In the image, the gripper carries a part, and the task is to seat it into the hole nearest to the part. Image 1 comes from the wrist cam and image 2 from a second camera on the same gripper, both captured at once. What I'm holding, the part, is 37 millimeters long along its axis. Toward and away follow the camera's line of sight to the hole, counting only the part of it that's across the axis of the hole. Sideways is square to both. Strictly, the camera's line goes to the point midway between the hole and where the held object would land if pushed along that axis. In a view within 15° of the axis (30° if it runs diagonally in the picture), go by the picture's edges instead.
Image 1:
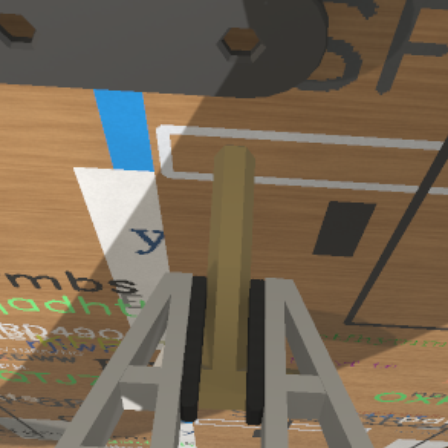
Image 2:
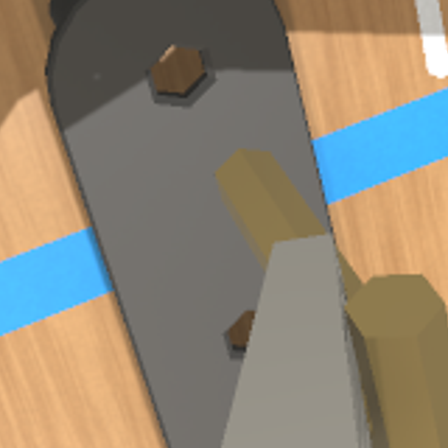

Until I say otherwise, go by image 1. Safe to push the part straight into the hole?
Yes. It's lined up and straight, so slide it straight in.
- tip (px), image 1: (235, 155)
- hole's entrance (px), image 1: (241, 46)
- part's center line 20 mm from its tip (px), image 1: (228, 282)
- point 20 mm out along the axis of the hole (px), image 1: (234, 158)
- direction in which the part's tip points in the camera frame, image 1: [0.05, -0.96, 0.29]
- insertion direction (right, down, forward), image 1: [0.05, -0.96, 0.29]
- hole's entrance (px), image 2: (181, 75)
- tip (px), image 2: (244, 174)
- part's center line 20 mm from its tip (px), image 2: (335, 313)
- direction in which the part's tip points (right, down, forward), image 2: [-0.31, -0.36, 0.88]
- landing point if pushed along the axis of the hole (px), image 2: (181, 75)
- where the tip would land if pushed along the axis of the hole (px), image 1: (241, 46)
